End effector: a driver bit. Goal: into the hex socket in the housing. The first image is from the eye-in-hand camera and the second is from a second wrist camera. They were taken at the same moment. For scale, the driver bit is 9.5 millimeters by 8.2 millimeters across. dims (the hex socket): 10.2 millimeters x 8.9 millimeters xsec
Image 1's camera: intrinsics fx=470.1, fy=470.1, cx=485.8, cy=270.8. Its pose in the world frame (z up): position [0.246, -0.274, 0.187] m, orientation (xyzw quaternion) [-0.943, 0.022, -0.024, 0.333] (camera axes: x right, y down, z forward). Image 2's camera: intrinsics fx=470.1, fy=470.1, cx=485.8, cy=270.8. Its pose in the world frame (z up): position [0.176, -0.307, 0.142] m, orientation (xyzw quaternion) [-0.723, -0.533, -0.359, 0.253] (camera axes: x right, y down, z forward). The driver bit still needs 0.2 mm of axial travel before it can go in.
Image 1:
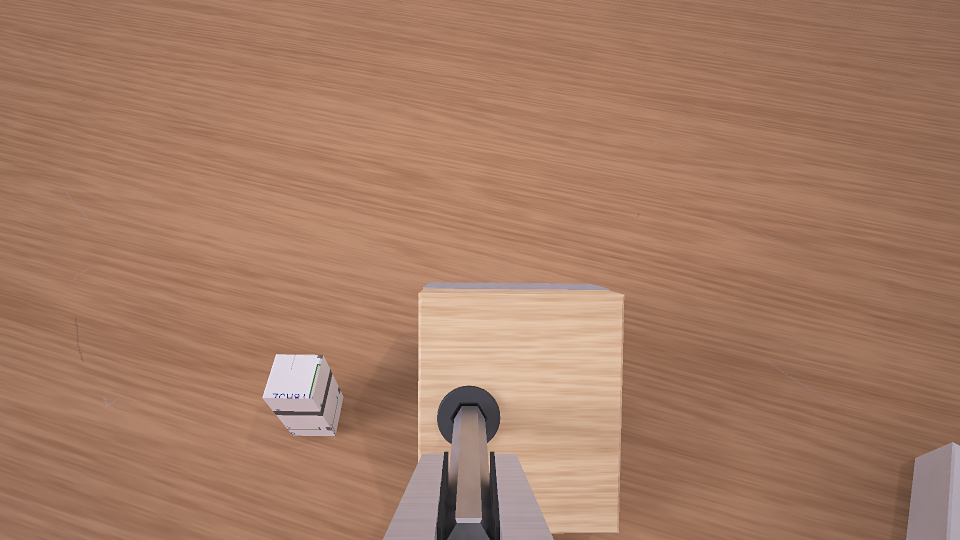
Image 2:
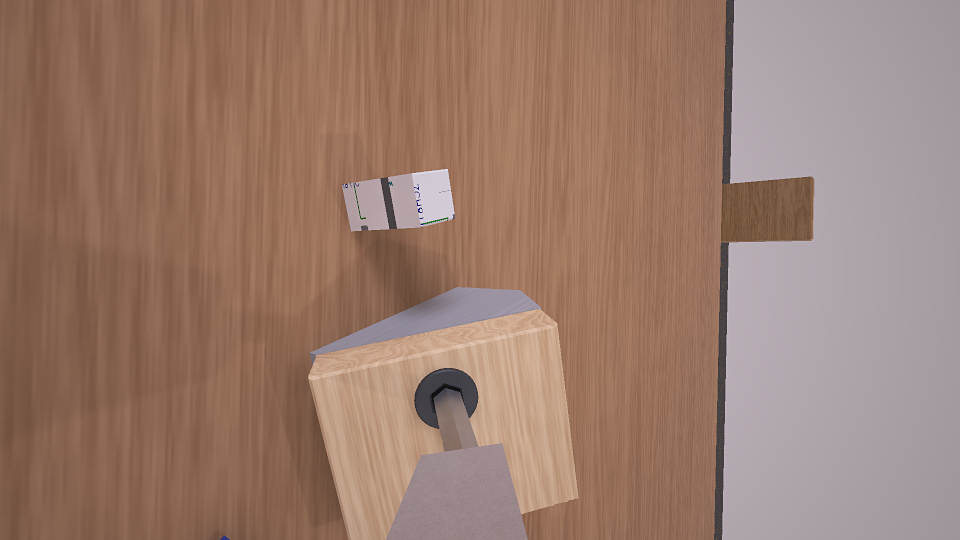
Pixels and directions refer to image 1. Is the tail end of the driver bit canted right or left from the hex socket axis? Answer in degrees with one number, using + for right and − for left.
0
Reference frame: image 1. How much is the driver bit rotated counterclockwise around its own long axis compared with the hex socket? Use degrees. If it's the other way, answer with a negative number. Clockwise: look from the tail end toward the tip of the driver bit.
0
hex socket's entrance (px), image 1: [468, 418]
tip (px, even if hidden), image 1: [469, 418]
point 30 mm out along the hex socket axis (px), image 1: [468, 461]
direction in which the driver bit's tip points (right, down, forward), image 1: [-0.03, -0.04, 1.00]
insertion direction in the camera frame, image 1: [-0.03, -0.04, 1.00]
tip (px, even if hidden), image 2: [447, 401]
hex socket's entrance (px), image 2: [447, 400]
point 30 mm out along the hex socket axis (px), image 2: [461, 455]
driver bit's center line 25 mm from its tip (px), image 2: [459, 445]
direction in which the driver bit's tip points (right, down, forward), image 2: [-0.20, -0.18, 0.96]
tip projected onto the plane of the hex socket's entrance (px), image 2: [447, 401]
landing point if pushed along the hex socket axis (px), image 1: [469, 418]
